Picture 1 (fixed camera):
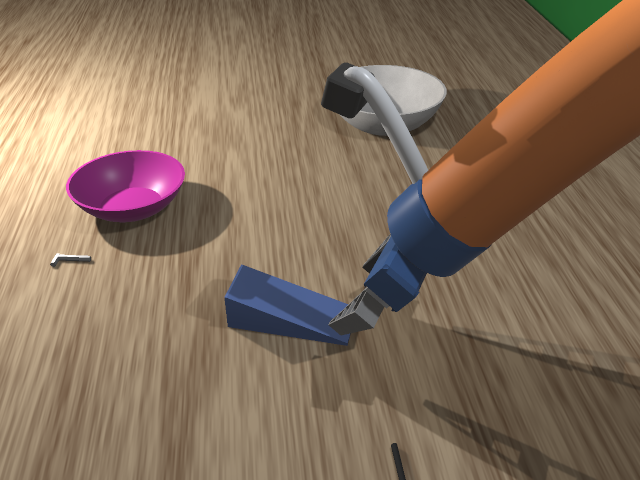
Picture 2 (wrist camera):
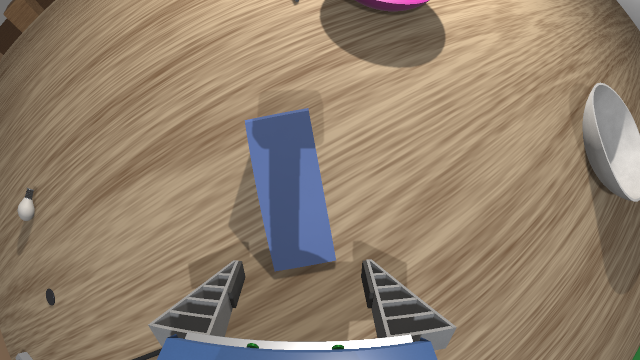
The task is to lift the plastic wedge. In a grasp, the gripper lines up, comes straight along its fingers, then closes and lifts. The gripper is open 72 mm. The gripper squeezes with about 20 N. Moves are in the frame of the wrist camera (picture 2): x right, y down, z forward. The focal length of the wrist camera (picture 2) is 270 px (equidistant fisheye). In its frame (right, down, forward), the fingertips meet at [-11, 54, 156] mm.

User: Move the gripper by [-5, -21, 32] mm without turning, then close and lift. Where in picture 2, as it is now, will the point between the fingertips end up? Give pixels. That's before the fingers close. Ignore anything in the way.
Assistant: [297, 226]

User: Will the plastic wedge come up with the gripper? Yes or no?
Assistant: Yes

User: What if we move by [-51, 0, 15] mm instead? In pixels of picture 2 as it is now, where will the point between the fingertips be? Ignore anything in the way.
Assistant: [229, 259]

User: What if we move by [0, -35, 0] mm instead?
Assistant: [301, 213]
